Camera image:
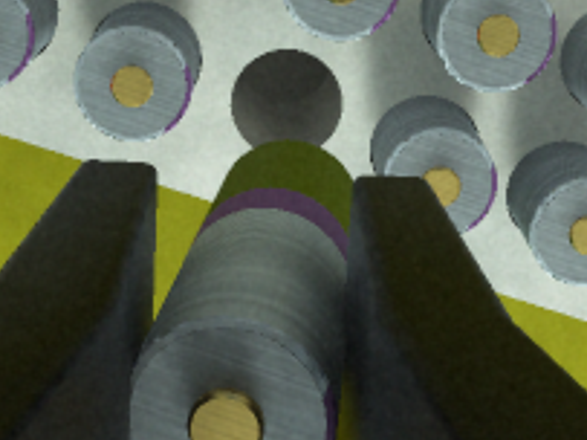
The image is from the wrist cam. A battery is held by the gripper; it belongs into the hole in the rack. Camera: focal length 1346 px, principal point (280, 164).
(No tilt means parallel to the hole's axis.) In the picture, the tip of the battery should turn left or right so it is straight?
left

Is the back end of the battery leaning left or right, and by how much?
Left, 5°

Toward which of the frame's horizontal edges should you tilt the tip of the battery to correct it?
Toward the top edge

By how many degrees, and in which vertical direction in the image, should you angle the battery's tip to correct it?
2° up

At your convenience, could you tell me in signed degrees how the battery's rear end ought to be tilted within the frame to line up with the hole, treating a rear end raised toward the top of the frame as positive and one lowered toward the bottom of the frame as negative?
-2°
